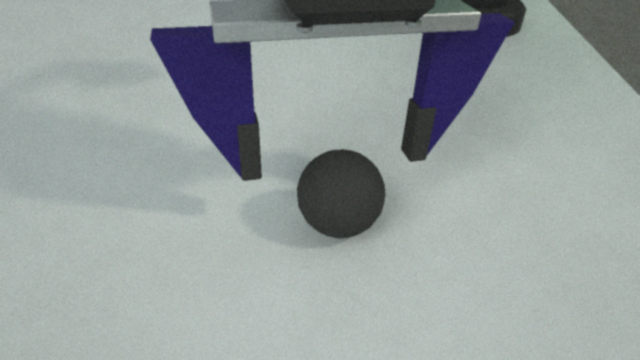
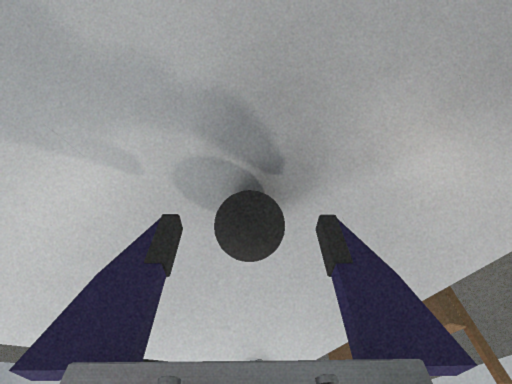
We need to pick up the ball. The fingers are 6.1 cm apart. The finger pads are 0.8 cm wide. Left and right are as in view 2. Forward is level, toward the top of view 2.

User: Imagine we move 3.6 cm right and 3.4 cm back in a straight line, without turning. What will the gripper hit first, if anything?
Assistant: The ball
